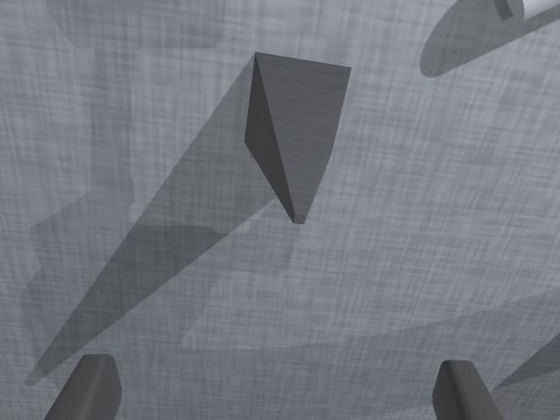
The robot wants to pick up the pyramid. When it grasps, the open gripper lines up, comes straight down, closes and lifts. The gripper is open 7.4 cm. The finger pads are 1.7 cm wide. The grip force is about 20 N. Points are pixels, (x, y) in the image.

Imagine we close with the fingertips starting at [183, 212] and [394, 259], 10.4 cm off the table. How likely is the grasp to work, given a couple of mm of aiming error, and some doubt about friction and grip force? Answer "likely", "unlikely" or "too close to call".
unlikely
